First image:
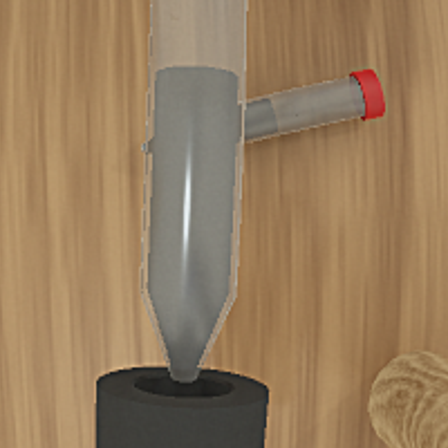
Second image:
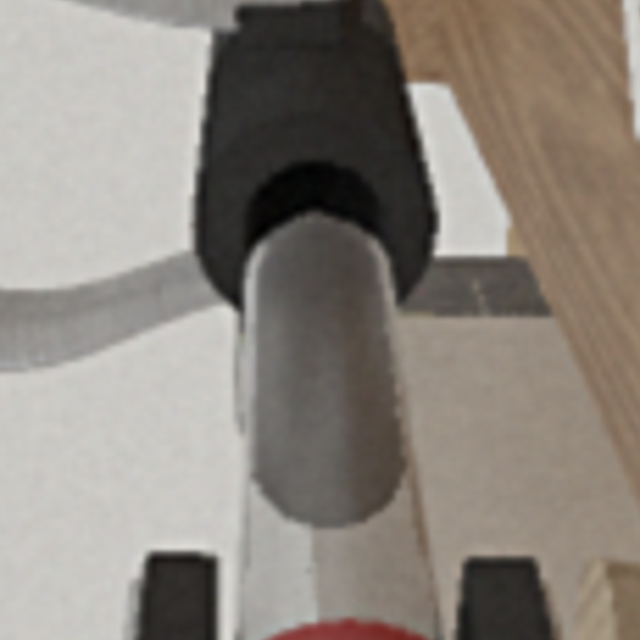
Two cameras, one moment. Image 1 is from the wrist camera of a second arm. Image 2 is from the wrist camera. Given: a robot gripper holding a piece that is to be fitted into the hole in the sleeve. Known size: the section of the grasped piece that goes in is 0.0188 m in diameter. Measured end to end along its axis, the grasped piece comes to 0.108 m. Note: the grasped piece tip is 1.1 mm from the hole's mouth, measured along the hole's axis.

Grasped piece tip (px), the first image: (183, 379)
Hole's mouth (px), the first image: (183, 384)
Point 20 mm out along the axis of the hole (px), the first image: (188, 284)
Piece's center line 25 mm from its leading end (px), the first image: (189, 252)
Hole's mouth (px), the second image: (315, 226)
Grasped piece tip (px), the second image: (315, 230)
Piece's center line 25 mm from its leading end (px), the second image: (320, 313)
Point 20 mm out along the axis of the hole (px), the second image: (319, 291)
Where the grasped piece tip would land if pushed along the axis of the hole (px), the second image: (315, 226)
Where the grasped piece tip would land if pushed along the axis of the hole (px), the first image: (183, 384)
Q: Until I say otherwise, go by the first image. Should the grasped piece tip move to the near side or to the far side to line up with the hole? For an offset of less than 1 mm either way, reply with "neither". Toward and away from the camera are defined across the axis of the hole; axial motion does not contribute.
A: neither
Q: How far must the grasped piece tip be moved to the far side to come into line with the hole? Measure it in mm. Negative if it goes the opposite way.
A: 0.0
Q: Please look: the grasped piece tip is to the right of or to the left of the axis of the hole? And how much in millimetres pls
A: 0.0 mm
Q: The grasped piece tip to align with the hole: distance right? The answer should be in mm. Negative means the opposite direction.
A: 0.0
